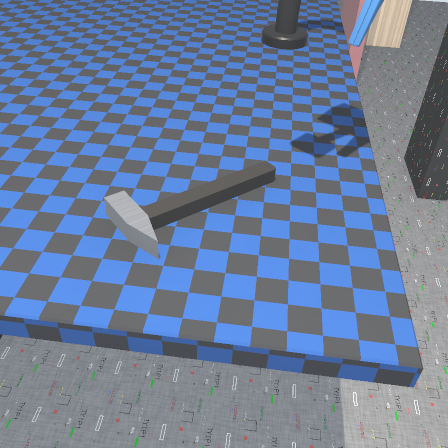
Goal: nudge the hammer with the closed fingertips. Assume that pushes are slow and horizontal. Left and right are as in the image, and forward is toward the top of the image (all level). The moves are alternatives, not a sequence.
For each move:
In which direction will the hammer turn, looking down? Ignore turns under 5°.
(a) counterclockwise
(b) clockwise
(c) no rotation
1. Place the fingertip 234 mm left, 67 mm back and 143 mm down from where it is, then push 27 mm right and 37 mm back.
c
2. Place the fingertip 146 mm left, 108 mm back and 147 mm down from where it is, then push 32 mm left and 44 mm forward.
a
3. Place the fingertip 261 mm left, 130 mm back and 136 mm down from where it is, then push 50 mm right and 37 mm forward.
b
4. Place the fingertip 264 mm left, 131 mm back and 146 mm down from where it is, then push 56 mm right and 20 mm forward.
c
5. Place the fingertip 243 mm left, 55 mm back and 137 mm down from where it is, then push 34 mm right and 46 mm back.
c
